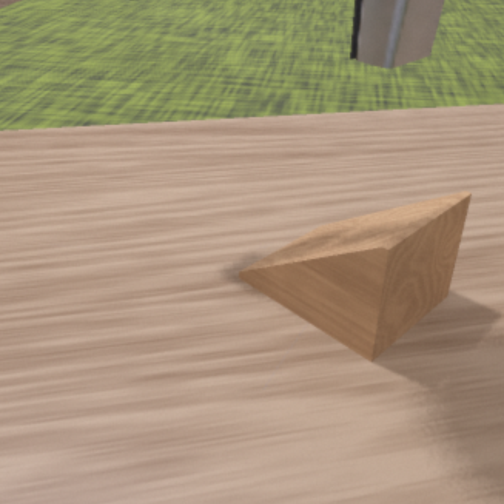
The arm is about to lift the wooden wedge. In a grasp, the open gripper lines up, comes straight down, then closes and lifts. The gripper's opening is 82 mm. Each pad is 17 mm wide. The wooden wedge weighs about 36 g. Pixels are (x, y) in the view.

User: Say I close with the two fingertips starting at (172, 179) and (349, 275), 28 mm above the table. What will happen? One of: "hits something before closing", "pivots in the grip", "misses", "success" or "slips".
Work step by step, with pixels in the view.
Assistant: Way in: a finger hits the wooden wedge at (381, 248).
Answer: hits something before closing
